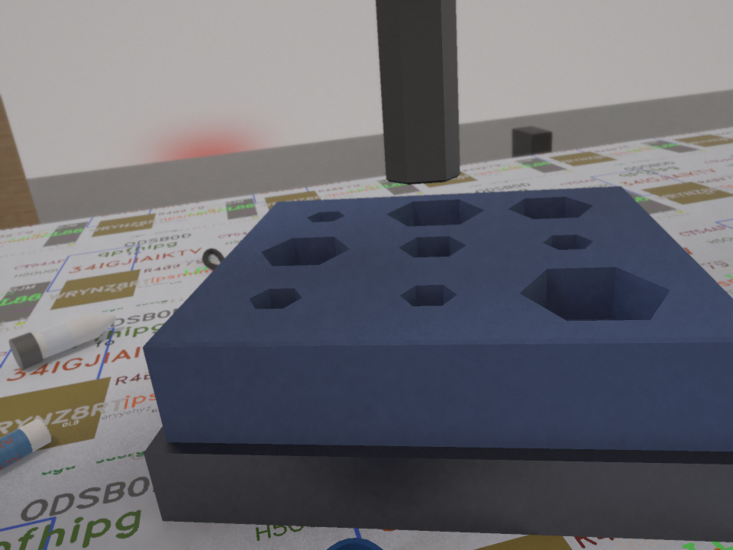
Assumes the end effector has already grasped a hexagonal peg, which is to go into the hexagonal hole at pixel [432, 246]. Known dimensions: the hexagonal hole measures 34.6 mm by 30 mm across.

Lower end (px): (423, 179)
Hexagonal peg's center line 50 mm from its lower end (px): (418, 53)
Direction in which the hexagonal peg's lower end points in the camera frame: [0.07, 0.96, 0.29]
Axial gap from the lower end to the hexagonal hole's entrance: 45.6 mm
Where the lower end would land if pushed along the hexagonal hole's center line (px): (427, 278)
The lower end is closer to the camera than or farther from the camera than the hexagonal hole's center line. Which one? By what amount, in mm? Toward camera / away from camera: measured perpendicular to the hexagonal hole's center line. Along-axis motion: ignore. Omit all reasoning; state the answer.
Closer, 41.3 mm
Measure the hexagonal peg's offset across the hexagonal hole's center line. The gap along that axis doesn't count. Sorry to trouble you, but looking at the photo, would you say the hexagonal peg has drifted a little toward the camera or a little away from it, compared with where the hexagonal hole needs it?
toward
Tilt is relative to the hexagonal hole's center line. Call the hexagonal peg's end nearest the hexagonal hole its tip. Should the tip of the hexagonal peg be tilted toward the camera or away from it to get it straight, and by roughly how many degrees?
Away from the camera, 6°
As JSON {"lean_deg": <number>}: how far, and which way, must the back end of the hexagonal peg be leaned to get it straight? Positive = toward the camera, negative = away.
{"lean_deg": 6}
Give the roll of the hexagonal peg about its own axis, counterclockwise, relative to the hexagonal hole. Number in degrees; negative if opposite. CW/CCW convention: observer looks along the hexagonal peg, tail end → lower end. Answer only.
9
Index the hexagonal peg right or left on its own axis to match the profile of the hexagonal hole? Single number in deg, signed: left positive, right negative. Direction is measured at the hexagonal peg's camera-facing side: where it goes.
9
